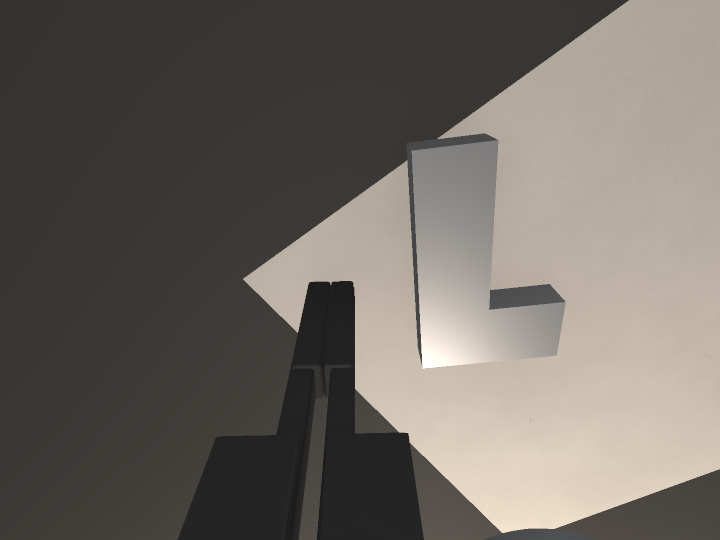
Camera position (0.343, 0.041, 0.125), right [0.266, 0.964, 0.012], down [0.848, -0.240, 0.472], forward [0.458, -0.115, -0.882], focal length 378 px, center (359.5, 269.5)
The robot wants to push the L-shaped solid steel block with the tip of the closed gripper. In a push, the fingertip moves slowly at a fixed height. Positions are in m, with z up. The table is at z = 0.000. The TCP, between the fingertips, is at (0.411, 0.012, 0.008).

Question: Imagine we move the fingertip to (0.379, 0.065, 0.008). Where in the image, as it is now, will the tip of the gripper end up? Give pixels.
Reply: (462, 172)

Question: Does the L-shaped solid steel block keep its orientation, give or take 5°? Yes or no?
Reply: No
